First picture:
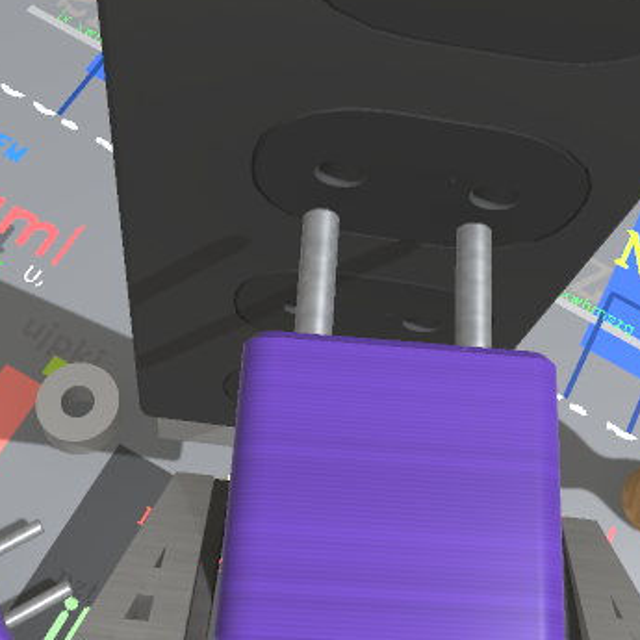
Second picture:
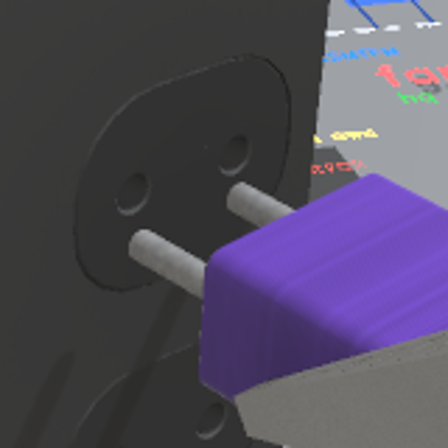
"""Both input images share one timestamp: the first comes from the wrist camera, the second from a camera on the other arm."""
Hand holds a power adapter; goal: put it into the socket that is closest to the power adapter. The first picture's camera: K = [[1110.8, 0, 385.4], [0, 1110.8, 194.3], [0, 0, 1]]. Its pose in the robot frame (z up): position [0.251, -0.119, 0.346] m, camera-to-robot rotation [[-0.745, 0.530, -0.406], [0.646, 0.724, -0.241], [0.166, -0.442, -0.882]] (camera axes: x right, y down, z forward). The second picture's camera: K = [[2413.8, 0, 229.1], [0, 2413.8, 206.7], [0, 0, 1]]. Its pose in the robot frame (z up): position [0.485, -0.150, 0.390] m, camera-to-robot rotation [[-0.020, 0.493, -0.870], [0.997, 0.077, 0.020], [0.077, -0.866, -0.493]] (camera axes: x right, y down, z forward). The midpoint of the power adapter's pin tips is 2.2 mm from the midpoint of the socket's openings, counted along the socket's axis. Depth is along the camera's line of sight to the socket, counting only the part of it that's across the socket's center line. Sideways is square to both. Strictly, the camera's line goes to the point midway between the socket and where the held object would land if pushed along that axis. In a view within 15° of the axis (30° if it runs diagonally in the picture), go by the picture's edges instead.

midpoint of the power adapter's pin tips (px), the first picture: (398, 221)
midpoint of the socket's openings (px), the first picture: (418, 186)
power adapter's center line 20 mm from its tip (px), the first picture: (392, 377)
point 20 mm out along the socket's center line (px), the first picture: (406, 343)
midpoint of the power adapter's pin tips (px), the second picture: (187, 218)
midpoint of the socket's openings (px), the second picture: (186, 173)
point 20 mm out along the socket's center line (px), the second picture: (286, 233)
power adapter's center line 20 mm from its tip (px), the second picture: (292, 277)
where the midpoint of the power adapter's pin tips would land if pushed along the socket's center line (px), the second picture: (176, 211)
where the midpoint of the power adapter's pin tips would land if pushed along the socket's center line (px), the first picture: (399, 204)
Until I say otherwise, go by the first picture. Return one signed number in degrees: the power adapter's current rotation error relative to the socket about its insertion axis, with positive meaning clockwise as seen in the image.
-2.1
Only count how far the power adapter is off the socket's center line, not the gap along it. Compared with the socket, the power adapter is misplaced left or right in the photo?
Left
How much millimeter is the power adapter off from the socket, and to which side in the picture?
2 mm to the left
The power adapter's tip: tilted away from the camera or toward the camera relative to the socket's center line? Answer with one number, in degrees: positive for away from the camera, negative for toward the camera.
-0.5
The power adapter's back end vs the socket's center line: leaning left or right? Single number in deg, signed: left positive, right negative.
-2.6
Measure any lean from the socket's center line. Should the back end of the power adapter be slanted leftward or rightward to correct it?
It should be slanted leftward.
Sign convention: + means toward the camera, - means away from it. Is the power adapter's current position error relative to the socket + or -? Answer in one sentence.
The error is -.
